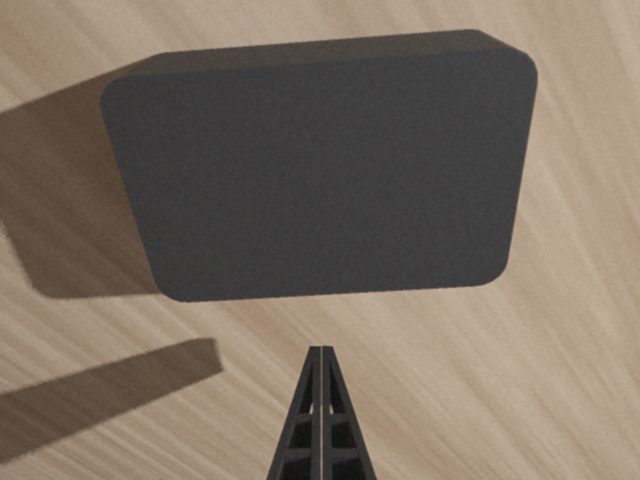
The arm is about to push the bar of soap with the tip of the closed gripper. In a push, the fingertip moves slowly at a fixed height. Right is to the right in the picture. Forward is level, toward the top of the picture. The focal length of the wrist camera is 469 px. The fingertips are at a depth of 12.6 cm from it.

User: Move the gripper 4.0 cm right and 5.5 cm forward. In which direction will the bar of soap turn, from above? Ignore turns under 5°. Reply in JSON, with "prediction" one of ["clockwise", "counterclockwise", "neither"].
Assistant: {"prediction": "counterclockwise"}

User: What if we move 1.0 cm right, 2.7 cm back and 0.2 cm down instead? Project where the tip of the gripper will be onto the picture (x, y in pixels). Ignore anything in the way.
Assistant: [354, 422]
